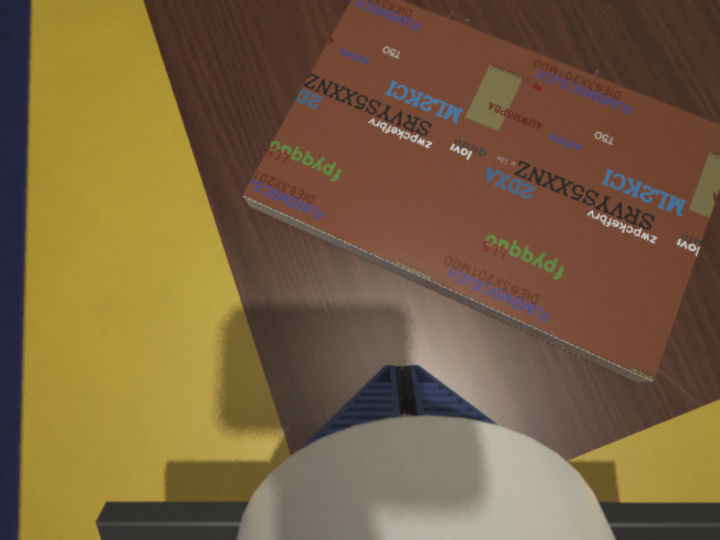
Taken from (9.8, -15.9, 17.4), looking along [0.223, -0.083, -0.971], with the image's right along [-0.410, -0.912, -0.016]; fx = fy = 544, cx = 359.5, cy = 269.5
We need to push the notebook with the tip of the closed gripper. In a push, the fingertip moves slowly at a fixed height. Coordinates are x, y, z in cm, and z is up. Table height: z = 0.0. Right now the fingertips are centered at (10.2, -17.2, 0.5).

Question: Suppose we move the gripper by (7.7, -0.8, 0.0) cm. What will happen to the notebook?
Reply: It slides, and turns clockwise by about 20° (seen from above).
